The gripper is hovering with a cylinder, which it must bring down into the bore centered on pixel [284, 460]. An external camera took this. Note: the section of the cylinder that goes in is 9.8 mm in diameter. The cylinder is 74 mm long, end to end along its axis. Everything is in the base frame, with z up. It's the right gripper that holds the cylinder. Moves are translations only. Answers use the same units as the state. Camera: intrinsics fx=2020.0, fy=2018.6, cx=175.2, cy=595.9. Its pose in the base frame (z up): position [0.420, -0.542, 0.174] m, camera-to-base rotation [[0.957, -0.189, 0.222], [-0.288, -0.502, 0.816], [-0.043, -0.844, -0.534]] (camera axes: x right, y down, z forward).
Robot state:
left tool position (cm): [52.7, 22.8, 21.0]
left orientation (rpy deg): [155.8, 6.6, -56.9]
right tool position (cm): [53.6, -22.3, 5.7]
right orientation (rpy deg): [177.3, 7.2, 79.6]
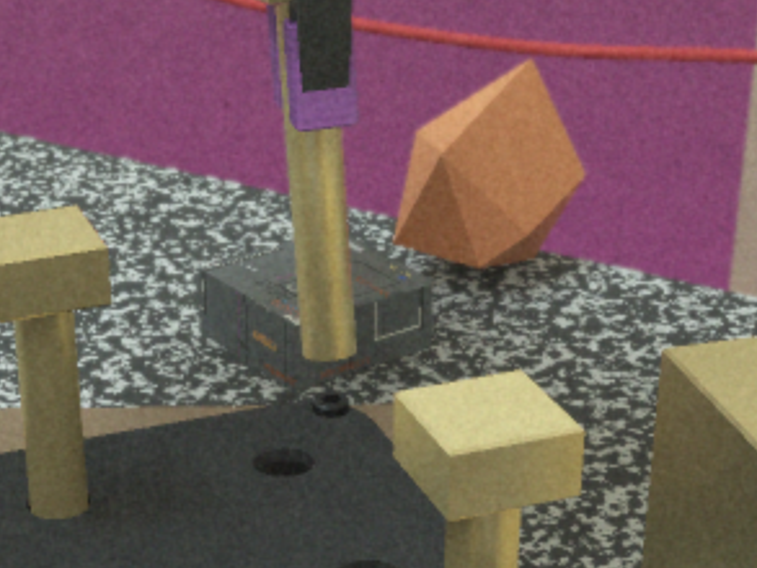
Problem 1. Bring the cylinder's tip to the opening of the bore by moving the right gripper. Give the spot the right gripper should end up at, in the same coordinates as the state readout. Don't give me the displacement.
[51.9, -24.5, 4.9]
